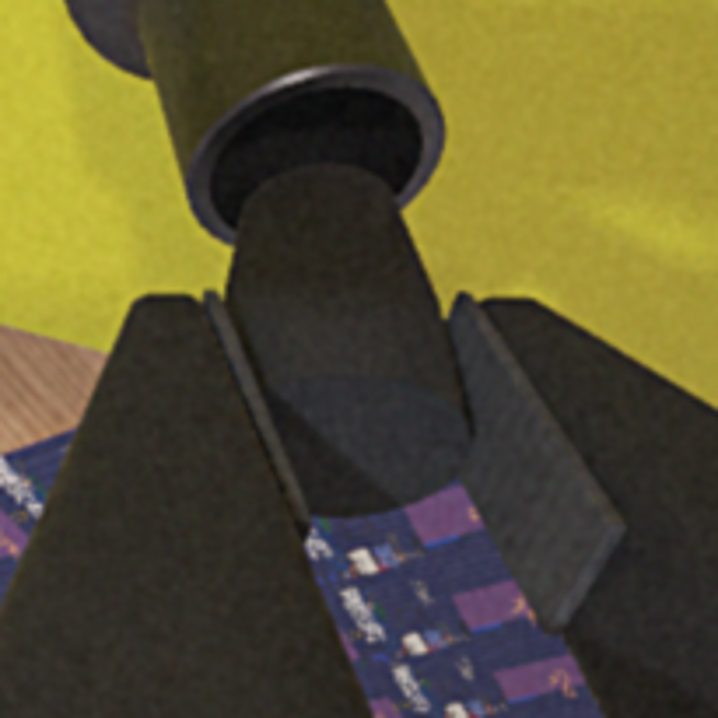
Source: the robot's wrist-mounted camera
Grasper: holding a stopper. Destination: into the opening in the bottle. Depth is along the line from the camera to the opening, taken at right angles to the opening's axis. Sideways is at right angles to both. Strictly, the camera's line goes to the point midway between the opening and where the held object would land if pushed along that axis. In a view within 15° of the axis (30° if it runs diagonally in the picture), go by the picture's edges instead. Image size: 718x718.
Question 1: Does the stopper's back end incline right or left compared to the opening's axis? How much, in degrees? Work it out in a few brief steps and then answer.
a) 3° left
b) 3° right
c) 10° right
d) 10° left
Leading end at (317, 219)
20 mm back along its center line: (331, 388)
If it were straight, that would be at (380, 388)
The difference has a component of 46.0 px left
At about 13.26 px/mm, that's 46.0 / 13.26 = 3.5 mm
Its back end leans asin(3.5 / 20) = 10° that way, so its leading end points right
Answer: d
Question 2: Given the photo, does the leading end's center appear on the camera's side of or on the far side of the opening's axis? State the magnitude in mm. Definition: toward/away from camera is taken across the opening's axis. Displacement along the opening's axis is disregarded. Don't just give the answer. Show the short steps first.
Leading end at (317, 219), opening at (314, 169)
Gap along the axis ≈ 2.9 mm
Pushed straight in, it lands at (309, 198)
Its miss has a component of 24.6 px away from the camera
Scale that way ≈ 7.6 px/mm
Offset = 24.6 / 7.6 = 3.2 mm
Answer: far side, 3.2 mm
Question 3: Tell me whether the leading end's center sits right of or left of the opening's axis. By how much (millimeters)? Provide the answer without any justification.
left, 1.3 mm
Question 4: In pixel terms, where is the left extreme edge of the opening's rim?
(213, 208)
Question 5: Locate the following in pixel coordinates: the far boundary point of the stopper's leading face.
(335, 268)
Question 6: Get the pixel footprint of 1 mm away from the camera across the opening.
7.8
